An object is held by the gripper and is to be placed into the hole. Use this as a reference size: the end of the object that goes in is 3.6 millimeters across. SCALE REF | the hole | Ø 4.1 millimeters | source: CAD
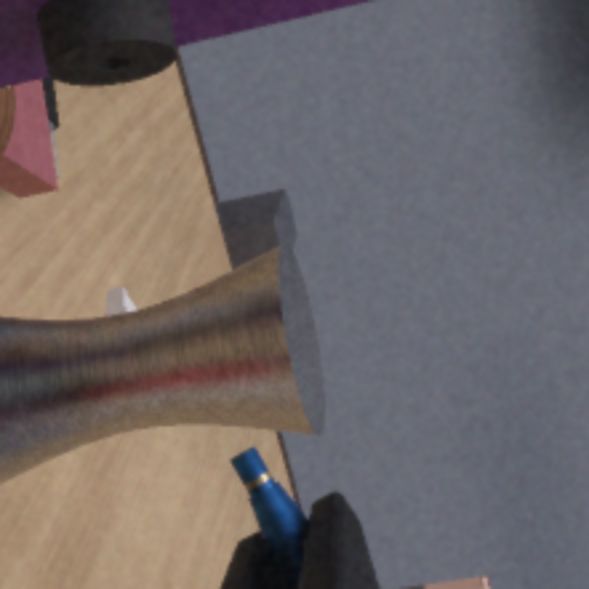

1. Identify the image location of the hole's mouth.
(112,64)
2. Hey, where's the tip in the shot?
(242,453)
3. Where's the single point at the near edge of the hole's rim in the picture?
(111,58)
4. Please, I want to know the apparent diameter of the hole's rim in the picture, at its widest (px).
35 px
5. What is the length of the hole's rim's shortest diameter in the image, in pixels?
12 px
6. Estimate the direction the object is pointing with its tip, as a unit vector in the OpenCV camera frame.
[-0.49, -0.86, -0.16]
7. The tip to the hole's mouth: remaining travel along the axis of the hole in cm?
4.79 cm
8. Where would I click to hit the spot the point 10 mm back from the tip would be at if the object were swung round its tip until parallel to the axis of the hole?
(256,534)
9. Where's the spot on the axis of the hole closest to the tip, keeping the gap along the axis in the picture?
(183,463)
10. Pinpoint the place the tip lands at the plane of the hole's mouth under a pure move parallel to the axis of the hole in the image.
(172,53)
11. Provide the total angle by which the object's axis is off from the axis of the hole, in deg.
21°
